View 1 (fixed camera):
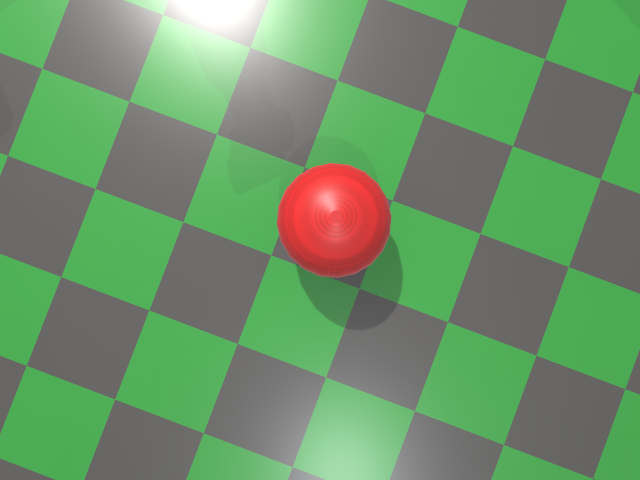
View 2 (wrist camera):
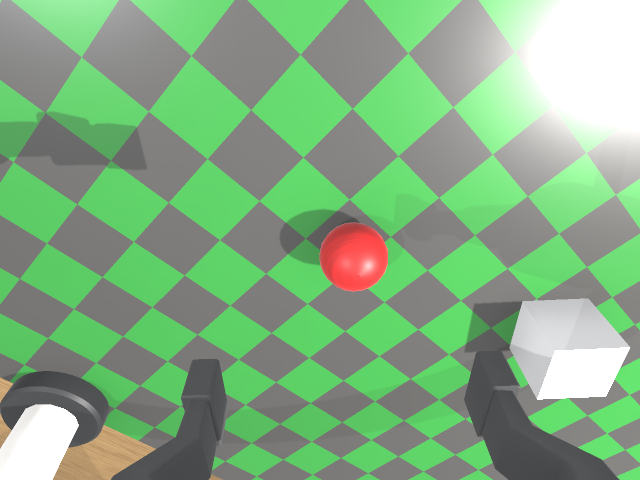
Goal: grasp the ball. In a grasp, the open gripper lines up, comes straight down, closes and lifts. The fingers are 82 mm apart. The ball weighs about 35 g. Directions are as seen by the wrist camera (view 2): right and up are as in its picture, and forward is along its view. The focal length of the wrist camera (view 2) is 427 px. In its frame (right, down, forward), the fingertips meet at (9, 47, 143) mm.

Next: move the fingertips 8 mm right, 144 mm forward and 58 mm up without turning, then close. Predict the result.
A finger catches its edge, and pushes it aside.
